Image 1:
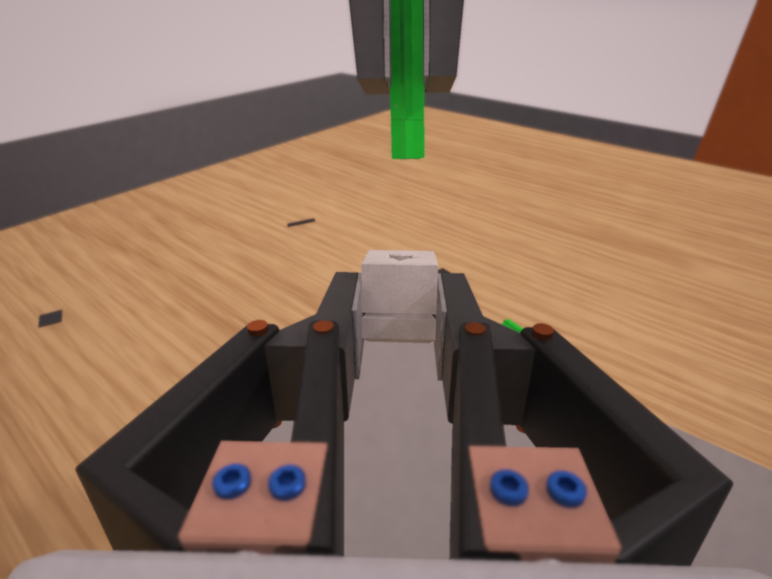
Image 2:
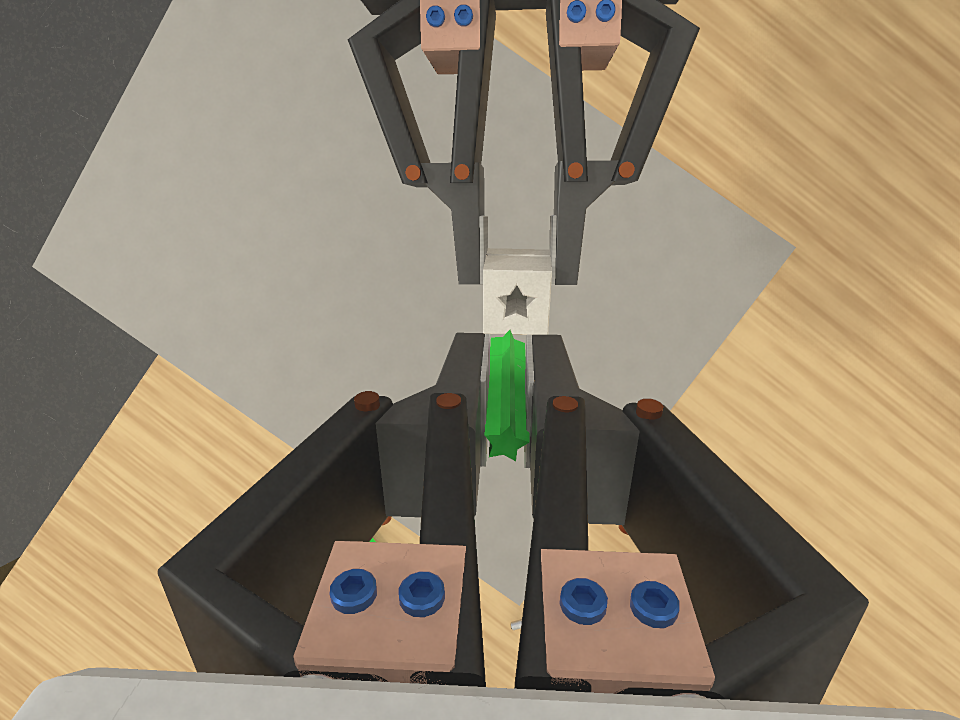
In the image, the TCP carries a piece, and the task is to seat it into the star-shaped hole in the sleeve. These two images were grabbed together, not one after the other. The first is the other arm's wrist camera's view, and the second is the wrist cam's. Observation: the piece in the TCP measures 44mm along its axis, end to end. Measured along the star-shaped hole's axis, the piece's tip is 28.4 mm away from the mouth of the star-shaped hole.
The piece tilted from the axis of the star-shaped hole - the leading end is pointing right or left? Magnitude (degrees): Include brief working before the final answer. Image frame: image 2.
Leading end at [506, 345]
30 mm back along its center line: [506, 406]
If it were straight, that would be at [501, 404]
The difference has a component of 4.7 px right
At about 4.36 px/mm, that's 4.7 / 4.36 = 1.1 mm
Its rear end leans asin(1.1 / 30) = 2° that way, so its leading end points left
Answer: Left, 2 deg
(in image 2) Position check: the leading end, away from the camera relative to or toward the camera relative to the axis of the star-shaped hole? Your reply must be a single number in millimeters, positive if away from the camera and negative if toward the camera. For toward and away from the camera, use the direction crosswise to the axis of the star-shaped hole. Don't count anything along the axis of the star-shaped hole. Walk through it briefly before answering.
Image 2: leading end at [506, 345], star-shaped hole at [516, 303]
Image 1: leading end at [408, 158], star-shaped hole at [400, 256]
Let g be the gap along the axis, d the offset away from image 2's camera, and s the offset to the right in image 2
s ≈ -1.9 mm
In image 2 it looks 11.4 mm out along the axis: 0.39 g + 0.92 d + 0.01 s = 11.4
In image 1 it looks 28.0 mm out along the axis: 0.98 g + 0.18 d + 0.01 s = 28.0
Solving: g = 28.5 mm, d = 0.3 mm
Answer: +0.3
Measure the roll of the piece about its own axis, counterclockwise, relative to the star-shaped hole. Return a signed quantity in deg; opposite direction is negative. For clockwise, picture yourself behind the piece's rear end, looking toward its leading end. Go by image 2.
-9
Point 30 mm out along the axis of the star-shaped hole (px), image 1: [402, 152]
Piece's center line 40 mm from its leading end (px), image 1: [406, 3]
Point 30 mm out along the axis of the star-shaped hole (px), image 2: [513, 346]
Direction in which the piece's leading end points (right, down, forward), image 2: [0.05, -0.49, 0.87]
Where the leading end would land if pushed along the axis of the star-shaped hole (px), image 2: [510, 304]
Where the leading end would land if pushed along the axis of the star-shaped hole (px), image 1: [406, 256]
